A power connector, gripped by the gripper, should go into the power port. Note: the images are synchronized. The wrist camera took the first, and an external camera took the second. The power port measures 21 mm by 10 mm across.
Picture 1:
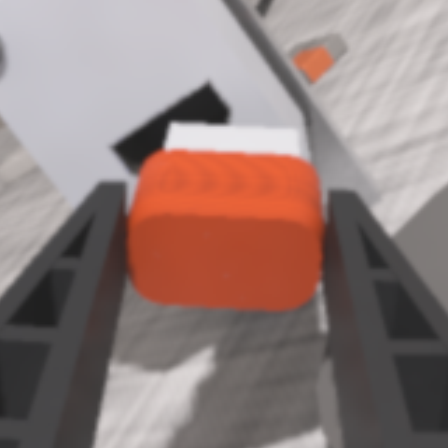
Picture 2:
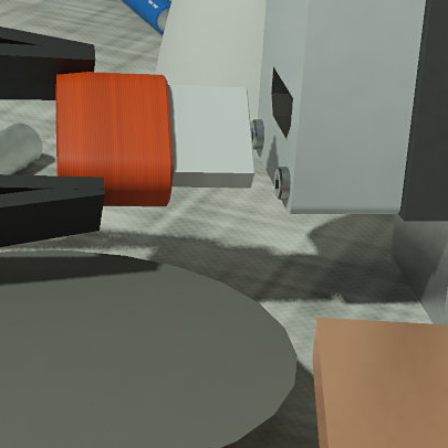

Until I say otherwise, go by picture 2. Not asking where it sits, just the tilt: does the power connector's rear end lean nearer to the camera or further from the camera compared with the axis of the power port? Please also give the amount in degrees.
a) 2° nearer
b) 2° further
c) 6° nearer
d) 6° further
b
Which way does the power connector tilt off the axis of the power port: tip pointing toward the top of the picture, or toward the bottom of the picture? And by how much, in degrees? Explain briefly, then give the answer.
Tip at (248, 142)
30 mm back along its center line: (96, 138)
If it were straight, that would be at (97, 139)
The difference has a component of 0.9 px toward the top of the picture
At about 5.07 px/mm, that's 0.9 / 5.07 = 0.2 mm
Its rear end leans asin(0.2 / 30) = 0° that way
So: 0°
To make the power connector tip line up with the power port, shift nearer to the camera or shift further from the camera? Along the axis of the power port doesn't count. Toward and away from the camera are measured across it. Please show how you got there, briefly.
Picture 2: tip at (248, 142), power port at (281, 104)
Picture 1: tip at (233, 153), power port at (175, 137)
Let g be the gap along the axis, d the offset away from picture 2's camera, and s the offset downward in picture 2
s ≈ 8.0 mm
In picture 2 it looks 6.6 mm out along the axis: 0.98 g + 0.21 d = 6.6
In picture 1 it looks 0.9 mm out along the axis: 0.35 g + 0.85 d + 0.39 s = 0.9
Solving: g = 8.0 mm, d = -5.9 mm
So: further
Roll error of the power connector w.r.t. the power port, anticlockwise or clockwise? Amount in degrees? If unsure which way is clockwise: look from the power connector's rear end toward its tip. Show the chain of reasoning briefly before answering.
Across its tip, its midline runs from (244, 100) to (252, 185)
Matched to the power port, that would run from (241, 125) to (255, 160)
So it's rolled about 37° clockwise
So: clockwise, 37°
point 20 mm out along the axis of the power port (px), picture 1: (167, 182)
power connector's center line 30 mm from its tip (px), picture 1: (225, 237)
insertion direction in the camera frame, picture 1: [-0.04, -0.30, 0.95]
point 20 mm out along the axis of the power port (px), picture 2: (185, 102)
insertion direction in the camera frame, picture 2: [0.94, -0.02, 0.34]
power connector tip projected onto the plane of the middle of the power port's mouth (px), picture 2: (287, 143)
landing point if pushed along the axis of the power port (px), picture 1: (233, 136)
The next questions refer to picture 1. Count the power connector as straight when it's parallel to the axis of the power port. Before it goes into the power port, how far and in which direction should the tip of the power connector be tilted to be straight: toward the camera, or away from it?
2° away from the camera
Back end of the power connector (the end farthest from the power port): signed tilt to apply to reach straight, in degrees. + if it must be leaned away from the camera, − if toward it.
-2°
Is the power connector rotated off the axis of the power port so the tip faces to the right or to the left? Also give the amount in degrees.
right, 1°
